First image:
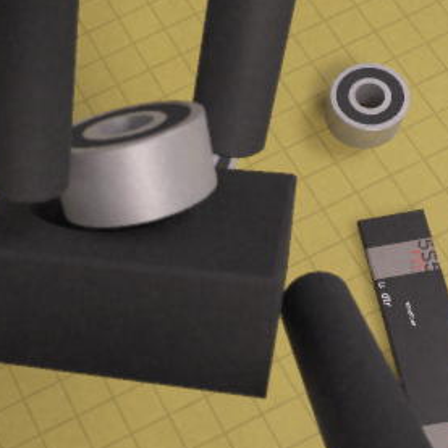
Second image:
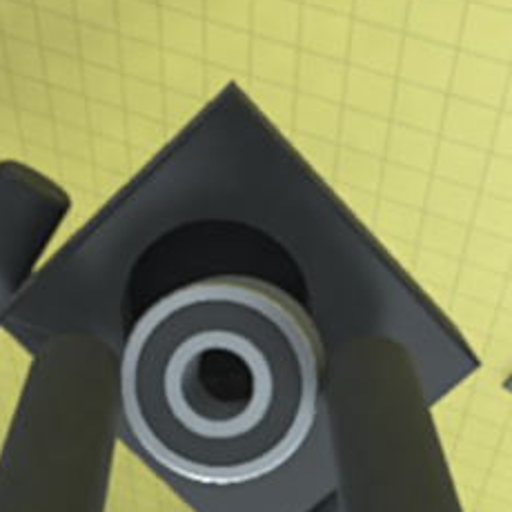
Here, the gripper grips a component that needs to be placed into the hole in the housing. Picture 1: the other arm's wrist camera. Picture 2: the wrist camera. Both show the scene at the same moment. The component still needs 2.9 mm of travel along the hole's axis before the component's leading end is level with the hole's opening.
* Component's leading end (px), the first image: [140, 195]
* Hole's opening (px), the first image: [105, 200]
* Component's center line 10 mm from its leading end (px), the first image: [126, 136]
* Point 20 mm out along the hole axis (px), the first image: [103, 82]
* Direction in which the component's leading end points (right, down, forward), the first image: [0.22, 0.87, 0.45]
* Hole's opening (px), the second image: [215, 313]
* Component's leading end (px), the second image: [232, 369]
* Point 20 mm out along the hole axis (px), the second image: [212, 357]
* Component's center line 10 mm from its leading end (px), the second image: [220, 382]
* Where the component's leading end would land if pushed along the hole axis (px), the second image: [232, 363]
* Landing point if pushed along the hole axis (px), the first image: [140, 211]

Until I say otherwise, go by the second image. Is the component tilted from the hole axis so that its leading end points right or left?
Right

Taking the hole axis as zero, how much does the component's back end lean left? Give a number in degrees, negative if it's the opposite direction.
9

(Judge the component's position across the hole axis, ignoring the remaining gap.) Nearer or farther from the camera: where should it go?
nearer

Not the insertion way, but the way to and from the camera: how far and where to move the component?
7 mm closer to the camera

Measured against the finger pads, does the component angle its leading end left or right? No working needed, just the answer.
Right

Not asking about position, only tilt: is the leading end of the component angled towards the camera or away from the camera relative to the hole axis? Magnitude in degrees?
Away, 9°
